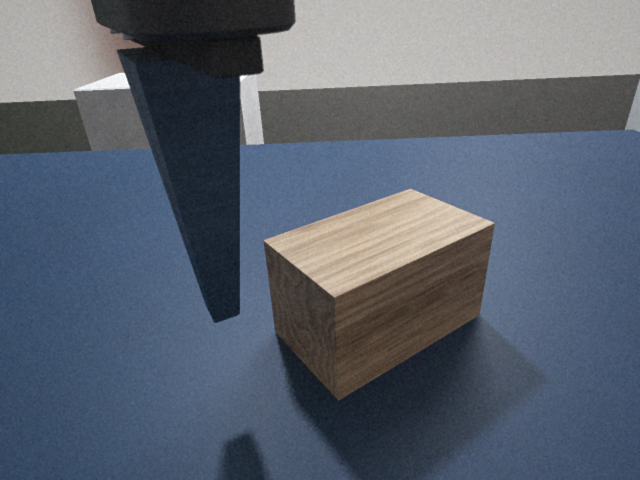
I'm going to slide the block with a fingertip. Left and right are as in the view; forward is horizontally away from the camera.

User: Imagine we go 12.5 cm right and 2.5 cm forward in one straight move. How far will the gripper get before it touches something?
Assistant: About 2.2 cm
